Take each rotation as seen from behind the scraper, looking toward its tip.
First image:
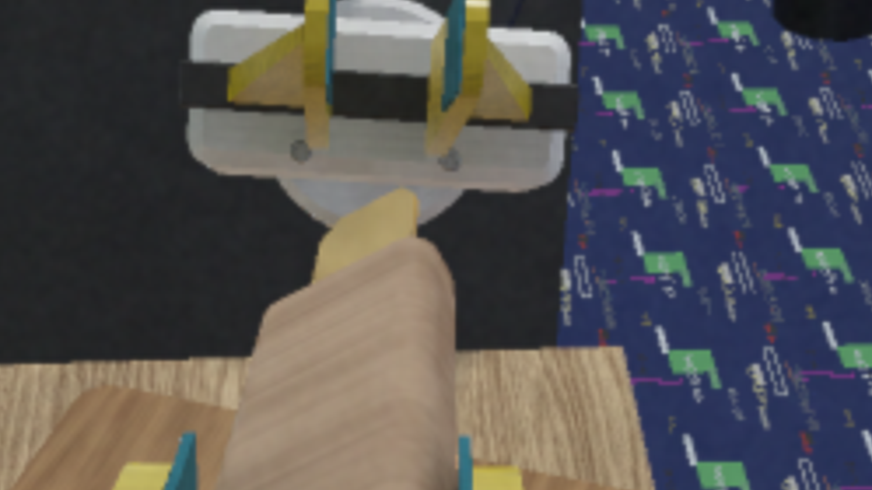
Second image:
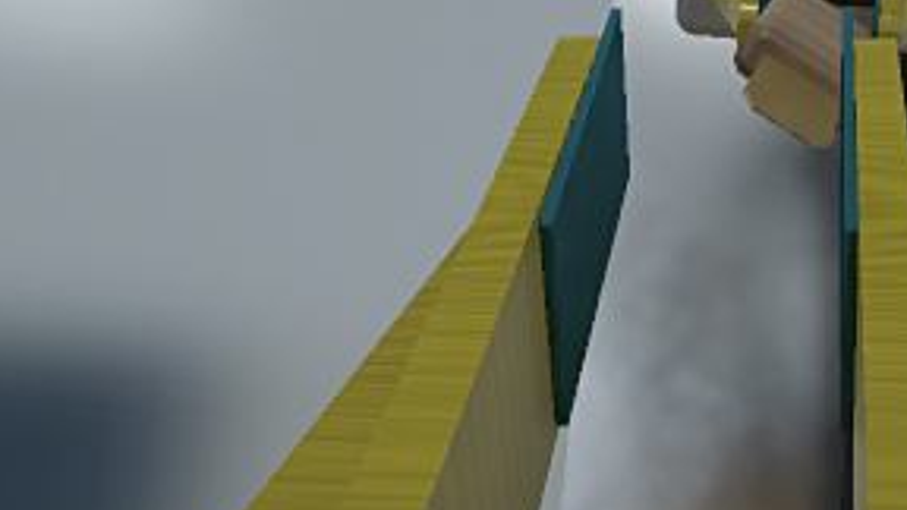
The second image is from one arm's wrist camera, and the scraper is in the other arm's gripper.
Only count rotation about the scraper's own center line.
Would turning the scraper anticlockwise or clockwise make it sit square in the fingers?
Clockwise
